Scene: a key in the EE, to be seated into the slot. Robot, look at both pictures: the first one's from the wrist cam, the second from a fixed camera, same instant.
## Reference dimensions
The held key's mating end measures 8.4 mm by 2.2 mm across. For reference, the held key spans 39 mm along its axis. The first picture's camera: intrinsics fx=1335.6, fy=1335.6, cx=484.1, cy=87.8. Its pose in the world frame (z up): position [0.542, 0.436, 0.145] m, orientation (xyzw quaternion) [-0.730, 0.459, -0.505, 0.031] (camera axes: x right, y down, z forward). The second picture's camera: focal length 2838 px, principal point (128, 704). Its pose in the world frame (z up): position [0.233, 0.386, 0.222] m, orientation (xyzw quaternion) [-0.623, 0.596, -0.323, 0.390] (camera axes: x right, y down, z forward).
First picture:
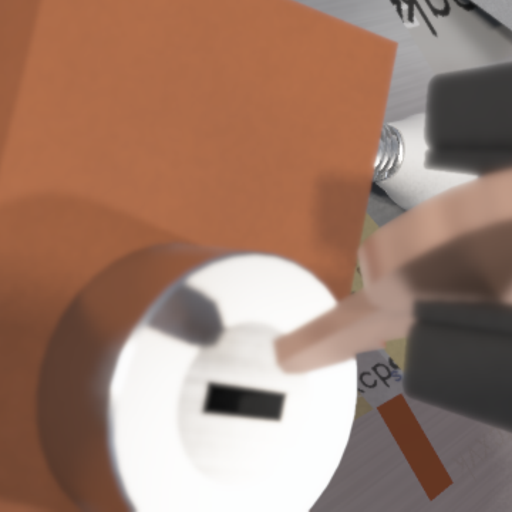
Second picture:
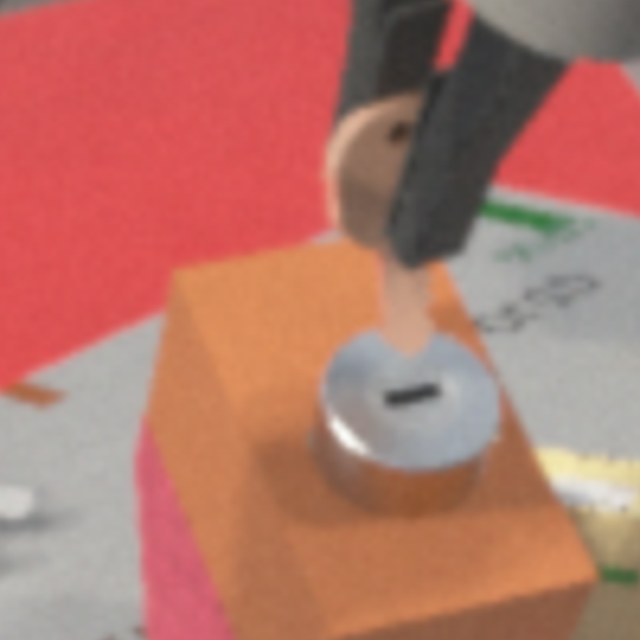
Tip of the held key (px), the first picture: (295, 362)
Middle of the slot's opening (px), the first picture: (245, 402)
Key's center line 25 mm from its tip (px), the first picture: (484, 261)
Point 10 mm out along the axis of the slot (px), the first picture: (318, 420)
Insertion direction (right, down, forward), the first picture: [-0.73, 0.02, 0.69]
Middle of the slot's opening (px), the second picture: (412, 395)
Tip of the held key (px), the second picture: (412, 350)
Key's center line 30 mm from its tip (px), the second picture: (397, 163)
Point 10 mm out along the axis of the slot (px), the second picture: (427, 351)
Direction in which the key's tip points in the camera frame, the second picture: [0.13, 0.78, 0.61]
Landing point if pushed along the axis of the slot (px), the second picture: (404, 372)
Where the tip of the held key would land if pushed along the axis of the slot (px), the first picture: (258, 355)
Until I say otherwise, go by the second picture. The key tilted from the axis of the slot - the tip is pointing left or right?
Right
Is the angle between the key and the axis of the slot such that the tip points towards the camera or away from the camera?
Towards
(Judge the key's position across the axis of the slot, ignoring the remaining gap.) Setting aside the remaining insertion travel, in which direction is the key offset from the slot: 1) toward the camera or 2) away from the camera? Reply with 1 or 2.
2
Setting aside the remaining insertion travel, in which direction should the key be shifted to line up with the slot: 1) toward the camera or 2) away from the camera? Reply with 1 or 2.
1
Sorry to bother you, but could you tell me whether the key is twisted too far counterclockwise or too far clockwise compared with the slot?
Counterclockwise
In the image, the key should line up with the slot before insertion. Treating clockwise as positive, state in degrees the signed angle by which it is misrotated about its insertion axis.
-8°
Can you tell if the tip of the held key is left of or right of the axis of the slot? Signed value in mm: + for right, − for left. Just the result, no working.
-2
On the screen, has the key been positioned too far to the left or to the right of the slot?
It has been positioned too far to the left.
